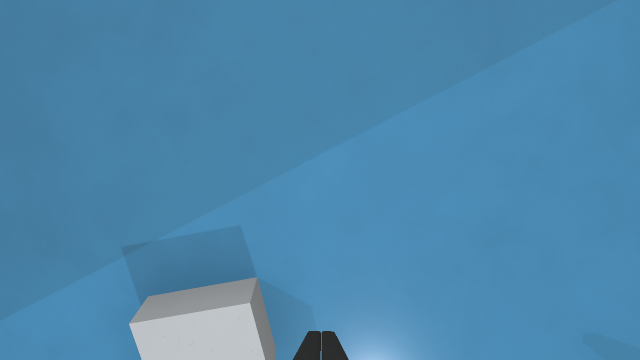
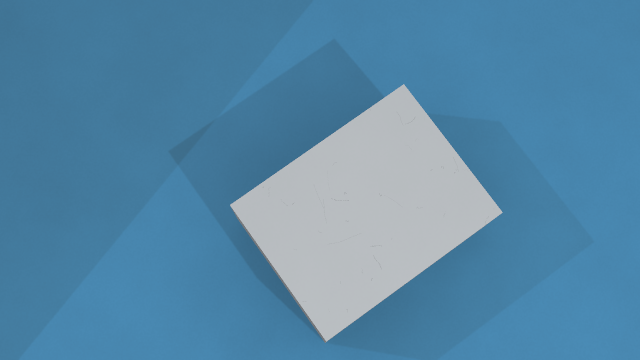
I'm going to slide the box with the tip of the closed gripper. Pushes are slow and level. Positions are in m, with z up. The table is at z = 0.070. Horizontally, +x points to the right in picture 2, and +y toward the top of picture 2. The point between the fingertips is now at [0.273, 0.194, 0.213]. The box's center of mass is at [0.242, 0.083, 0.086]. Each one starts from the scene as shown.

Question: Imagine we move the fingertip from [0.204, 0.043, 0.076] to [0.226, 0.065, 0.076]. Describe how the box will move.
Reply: It slides along with almost no turn.

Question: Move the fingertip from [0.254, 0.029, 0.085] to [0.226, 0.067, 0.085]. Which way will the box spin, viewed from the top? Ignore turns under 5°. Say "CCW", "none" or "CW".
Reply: CW
